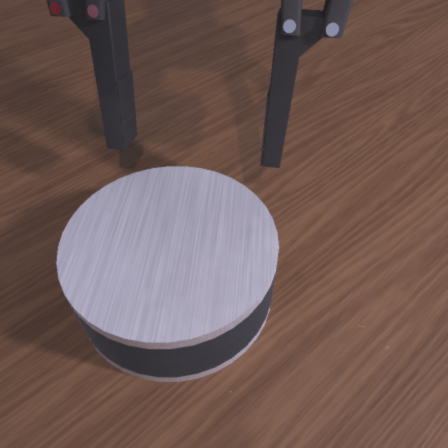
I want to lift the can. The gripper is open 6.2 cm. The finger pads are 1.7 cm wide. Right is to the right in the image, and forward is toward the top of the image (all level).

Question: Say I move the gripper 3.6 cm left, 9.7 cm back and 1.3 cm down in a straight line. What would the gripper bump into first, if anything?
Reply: The can
